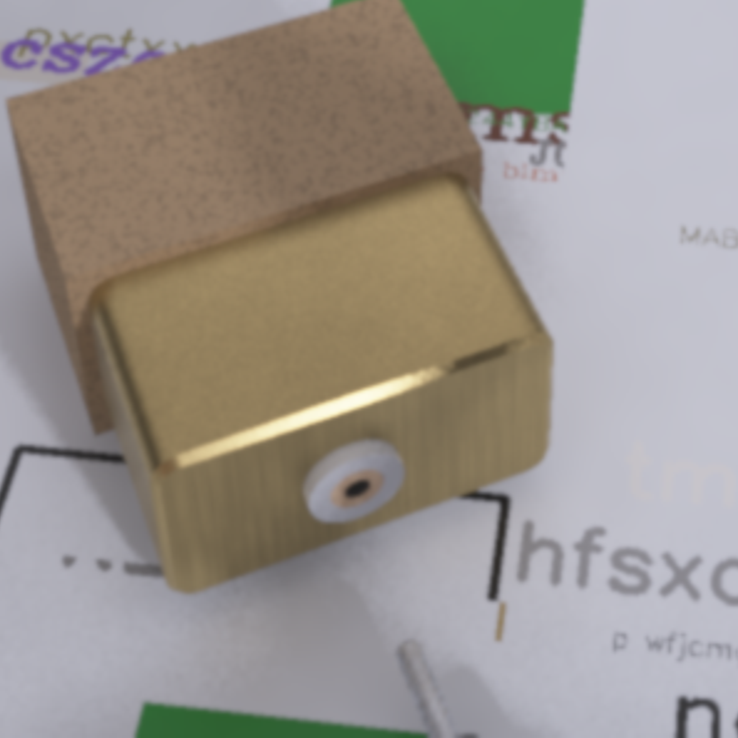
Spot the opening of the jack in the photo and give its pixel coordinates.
[357, 488]
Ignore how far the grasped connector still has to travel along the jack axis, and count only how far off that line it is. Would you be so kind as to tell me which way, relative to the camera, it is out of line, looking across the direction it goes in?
Away from the camera
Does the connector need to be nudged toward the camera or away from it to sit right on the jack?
Toward it
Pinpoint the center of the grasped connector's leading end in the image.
[406, 646]
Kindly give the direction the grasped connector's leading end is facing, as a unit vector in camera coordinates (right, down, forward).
[-0.41, -0.58, 0.70]
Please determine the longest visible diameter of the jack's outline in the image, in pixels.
29 px
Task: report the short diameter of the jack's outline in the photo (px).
15 px
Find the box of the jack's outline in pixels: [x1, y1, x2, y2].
[343, 479, 370, 498]
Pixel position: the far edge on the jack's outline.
[360, 495]
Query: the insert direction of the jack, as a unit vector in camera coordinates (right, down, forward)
[-0.41, -0.58, 0.70]
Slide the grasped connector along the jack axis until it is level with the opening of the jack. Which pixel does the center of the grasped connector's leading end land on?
[358, 532]
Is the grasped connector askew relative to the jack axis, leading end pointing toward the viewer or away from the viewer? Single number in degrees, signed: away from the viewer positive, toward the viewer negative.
0
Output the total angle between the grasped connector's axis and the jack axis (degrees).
0°
